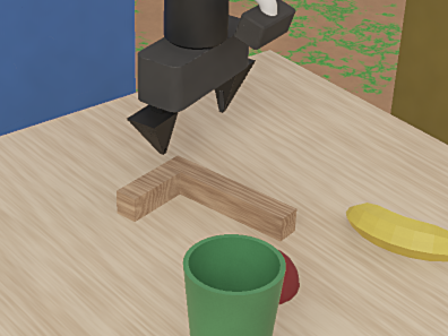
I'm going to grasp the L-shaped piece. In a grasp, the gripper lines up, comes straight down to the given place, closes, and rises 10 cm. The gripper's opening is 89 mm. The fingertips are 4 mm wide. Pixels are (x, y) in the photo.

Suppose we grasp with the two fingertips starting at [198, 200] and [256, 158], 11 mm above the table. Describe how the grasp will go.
It's held firmly, and lifts cleanly.
